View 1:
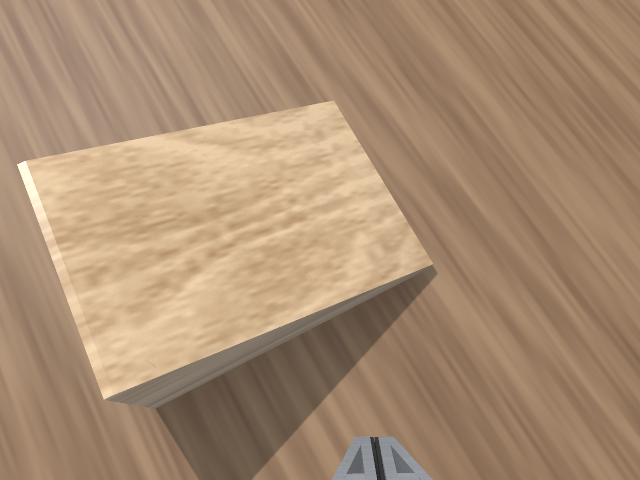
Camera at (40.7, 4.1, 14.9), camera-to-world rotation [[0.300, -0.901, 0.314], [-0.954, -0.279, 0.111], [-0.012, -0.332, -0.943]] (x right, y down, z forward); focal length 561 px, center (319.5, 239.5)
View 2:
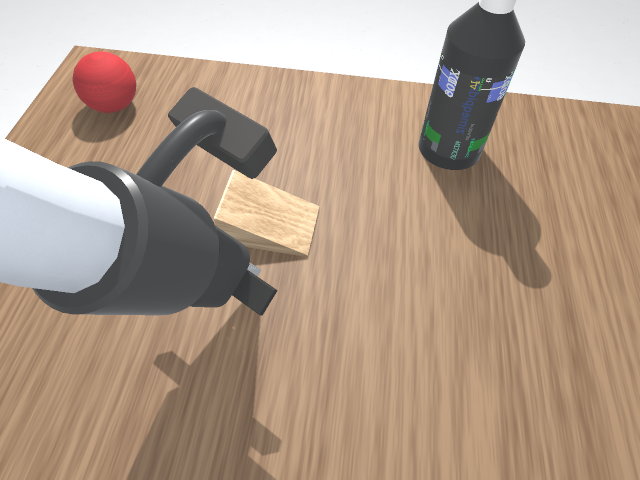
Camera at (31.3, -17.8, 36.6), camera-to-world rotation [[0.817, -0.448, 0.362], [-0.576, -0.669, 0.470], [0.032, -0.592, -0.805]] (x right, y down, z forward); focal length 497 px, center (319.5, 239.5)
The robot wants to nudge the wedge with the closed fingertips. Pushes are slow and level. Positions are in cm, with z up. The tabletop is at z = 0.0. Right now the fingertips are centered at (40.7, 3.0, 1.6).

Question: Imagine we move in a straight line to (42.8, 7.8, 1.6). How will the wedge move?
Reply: It slides, and turns clockwise by about 15° (seen from above).

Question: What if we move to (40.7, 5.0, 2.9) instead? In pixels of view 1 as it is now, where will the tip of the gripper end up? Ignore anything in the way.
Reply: (282, 424)
